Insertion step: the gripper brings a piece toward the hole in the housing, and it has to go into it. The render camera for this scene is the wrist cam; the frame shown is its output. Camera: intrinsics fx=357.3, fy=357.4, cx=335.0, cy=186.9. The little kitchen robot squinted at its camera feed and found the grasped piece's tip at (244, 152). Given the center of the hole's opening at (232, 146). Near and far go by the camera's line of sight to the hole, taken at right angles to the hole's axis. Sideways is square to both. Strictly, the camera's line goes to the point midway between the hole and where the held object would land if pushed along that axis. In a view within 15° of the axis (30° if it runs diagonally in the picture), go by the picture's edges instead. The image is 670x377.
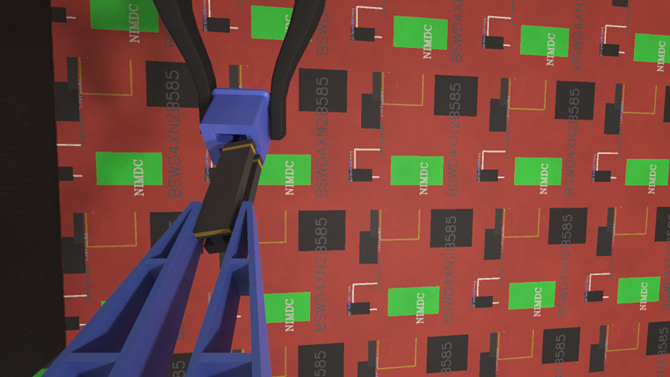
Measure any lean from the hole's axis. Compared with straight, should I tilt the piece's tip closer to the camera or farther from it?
Closer to the camera.

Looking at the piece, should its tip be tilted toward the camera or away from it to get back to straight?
toward

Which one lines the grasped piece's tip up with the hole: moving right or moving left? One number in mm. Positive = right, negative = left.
-5.0

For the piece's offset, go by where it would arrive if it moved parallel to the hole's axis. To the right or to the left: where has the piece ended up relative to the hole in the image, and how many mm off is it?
To the right, 5.0 mm

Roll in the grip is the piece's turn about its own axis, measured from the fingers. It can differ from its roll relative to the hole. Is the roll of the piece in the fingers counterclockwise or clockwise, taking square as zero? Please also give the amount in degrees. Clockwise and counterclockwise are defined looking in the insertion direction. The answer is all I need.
Counterclockwise, 12°

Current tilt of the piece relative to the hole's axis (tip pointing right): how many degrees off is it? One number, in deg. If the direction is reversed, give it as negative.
-1

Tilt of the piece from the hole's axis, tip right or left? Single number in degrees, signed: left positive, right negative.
1

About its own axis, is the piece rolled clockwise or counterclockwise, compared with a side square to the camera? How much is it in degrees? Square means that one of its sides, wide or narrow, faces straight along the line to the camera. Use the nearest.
Counterclockwise, 35°

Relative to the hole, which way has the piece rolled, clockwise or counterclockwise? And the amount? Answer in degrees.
Counterclockwise, 12°

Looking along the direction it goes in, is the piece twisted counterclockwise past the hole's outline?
Yes.
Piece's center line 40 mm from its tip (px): (221, 230)
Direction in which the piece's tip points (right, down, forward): [0.00, -0.68, 0.73]
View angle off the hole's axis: 45°

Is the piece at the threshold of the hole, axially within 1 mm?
No
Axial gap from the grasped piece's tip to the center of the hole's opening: 3.3 mm
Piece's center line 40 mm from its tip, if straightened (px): (215, 236)
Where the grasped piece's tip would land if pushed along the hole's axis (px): (246, 147)
